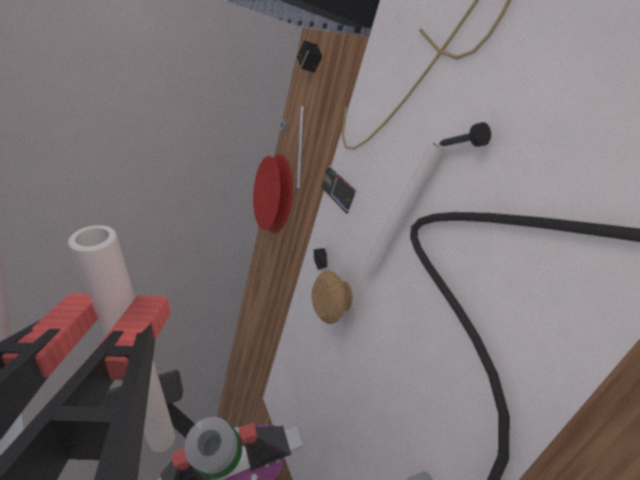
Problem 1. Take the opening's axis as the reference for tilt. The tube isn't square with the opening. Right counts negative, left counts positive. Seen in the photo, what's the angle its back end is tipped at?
-2.2°
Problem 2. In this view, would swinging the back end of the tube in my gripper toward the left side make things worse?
No
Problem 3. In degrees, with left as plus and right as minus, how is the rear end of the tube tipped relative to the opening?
-2.2°
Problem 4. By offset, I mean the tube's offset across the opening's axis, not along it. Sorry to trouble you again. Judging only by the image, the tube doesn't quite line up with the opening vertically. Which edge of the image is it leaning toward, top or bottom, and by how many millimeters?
Bottom, 3 mm
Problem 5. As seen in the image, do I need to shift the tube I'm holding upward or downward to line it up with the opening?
upward
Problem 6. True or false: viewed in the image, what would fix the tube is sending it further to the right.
True
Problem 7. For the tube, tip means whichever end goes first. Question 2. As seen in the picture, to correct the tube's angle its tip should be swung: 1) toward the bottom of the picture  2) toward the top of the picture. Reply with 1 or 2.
2
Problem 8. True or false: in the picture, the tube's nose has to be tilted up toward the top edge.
True
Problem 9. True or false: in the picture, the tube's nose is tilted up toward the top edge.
False
